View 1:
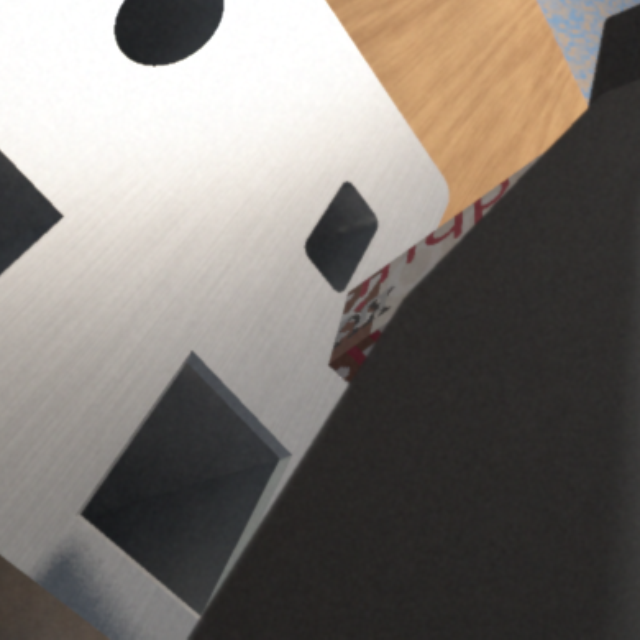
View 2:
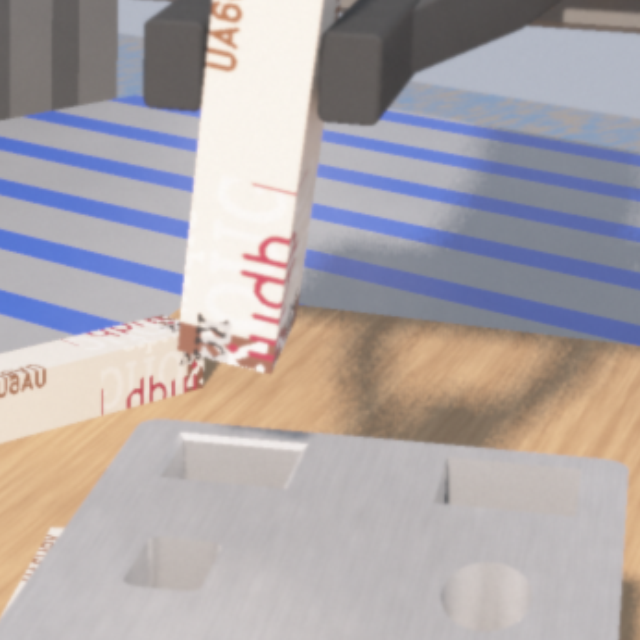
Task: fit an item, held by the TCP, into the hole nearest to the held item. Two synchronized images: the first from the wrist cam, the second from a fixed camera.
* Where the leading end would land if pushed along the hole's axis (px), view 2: (232, 477)
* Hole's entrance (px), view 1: (199, 481)
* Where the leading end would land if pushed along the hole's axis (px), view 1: (225, 415)
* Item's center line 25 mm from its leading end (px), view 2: (252, 214)

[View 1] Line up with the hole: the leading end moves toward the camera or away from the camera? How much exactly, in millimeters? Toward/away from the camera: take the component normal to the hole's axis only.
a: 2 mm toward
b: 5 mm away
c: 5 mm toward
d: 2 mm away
c

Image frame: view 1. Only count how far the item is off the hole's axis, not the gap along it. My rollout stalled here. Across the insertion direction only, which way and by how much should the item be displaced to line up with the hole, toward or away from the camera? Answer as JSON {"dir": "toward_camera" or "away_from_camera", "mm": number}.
{"dir": "toward_camera", "mm": 5}
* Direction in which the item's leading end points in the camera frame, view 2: [-0.08, 0.79, 0.61]

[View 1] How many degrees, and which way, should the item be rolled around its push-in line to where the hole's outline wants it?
4° counterclockwise.

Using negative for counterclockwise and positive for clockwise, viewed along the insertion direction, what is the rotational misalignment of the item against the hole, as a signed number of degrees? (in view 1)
+4°

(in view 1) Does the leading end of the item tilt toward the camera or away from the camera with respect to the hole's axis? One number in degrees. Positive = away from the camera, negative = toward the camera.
-10
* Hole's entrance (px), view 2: (231, 459)
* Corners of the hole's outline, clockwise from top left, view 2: (184, 434), (302, 445), (282, 486), (158, 474)
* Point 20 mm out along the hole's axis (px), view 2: (235, 352)
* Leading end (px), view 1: (378, 367)
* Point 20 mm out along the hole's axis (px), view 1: (324, 444)

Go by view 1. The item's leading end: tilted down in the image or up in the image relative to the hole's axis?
Down
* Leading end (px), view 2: (237, 335)
